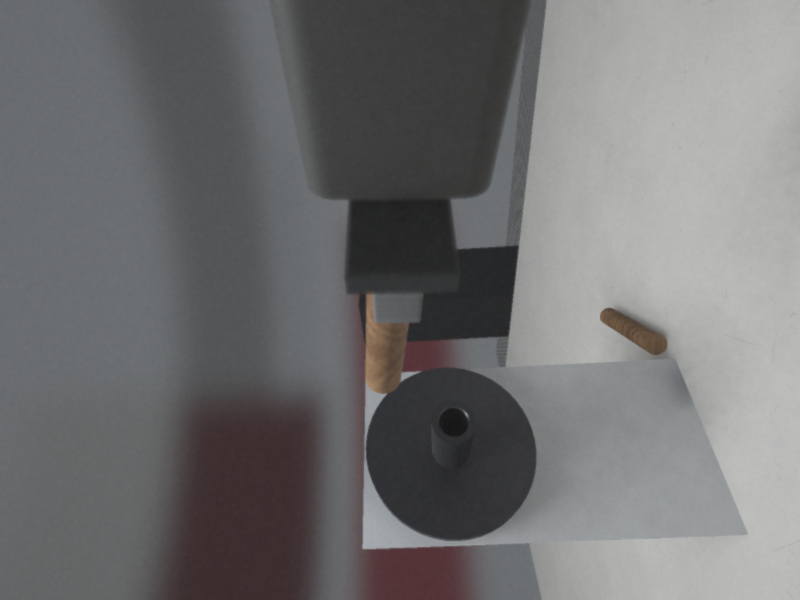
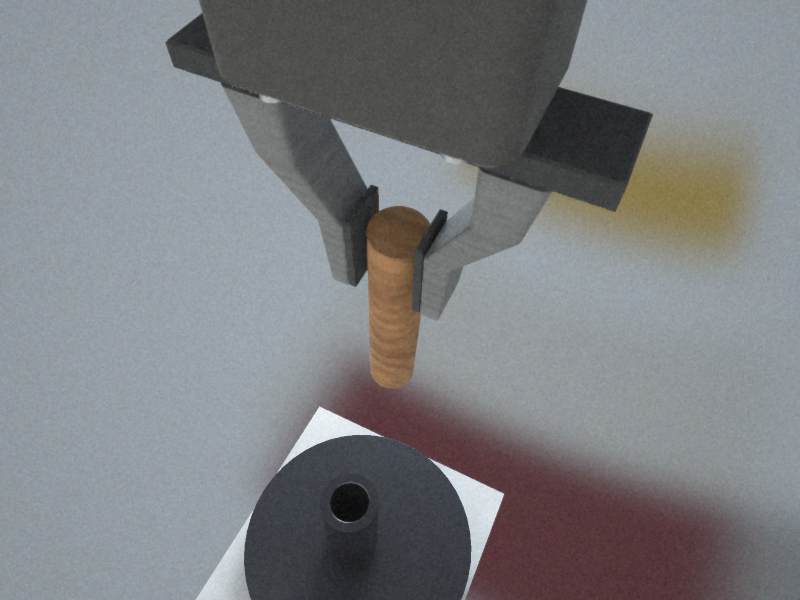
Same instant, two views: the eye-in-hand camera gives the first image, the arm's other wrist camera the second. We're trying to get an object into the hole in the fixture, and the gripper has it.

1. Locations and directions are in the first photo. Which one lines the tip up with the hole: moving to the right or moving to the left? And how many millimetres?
33 mm right

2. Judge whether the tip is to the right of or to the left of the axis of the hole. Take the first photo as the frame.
left

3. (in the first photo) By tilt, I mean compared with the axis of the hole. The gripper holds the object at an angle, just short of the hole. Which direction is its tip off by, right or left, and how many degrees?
Left, 7.4 degrees

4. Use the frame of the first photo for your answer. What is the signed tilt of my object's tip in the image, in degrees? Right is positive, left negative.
-7.4°

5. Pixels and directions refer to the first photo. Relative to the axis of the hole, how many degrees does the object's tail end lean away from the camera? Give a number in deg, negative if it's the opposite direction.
3.4

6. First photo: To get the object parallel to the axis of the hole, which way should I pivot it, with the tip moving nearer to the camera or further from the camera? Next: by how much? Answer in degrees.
3.4° further

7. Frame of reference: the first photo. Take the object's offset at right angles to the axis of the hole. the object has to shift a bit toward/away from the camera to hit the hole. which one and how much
toward, 1 mm

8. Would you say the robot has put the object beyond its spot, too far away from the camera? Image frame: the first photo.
Yes

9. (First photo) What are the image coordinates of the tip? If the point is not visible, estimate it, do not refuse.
(383, 377)

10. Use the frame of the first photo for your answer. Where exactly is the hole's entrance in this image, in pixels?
(453, 421)

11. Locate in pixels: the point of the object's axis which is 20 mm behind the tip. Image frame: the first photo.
(385, 353)

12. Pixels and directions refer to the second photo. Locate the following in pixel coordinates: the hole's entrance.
(349, 501)

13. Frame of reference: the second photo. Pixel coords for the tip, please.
(392, 368)

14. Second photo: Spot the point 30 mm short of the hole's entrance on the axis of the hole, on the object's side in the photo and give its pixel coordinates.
(346, 474)

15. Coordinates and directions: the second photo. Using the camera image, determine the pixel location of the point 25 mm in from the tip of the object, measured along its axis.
(393, 337)

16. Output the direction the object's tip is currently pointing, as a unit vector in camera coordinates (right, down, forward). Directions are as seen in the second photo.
[-0.03, 0.50, 0.87]

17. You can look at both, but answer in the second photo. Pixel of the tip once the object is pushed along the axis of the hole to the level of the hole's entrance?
(388, 435)

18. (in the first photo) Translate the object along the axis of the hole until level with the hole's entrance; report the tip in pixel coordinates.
(392, 422)

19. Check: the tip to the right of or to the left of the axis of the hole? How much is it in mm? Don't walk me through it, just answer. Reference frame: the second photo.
17 mm right

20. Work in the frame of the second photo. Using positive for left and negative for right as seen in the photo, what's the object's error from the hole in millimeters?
-17 mm
